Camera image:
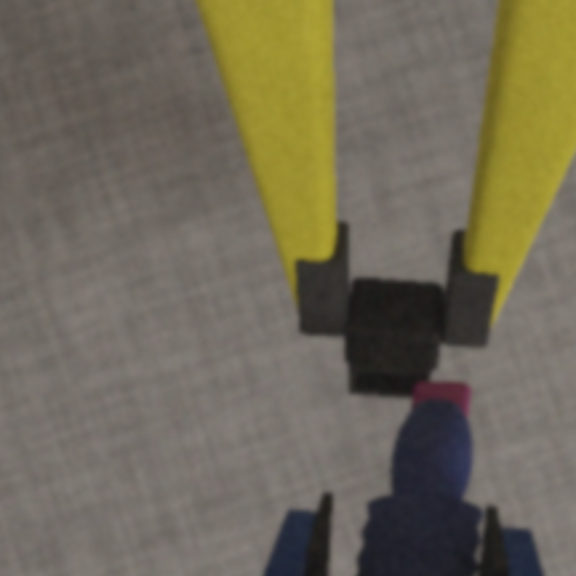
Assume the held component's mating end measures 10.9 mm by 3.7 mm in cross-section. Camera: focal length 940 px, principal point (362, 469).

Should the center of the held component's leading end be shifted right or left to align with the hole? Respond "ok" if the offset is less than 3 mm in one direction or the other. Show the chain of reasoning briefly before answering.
Leading end at (442, 387), hole at (388, 384)
Gap along the axis ≈ 0.5 mm
Pushed straight in, it lands at (443, 385)
Its miss has a component of 54.3 px right
Scale that way ≈ 5.31 px/mm
Offset = 54.3 / 5.31 = 10.2 mm
=> Left
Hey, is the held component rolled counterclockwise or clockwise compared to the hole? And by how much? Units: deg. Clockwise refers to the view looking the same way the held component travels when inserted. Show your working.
Across its leading end, its midline runs from (416, 387) to (470, 388)
Matched to the hole, that would run from (416, 384) to (469, 391)
So it's rolled about 10° counterclockwise
=> 10° counterclockwise
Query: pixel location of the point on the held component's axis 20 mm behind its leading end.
(430, 472)
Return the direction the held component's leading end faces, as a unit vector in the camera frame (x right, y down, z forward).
[0.16, -0.80, 0.58]
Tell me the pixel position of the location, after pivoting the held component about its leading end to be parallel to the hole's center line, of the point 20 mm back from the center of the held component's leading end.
(438, 473)
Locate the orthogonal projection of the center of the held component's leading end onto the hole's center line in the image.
(388, 386)
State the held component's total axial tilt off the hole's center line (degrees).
4
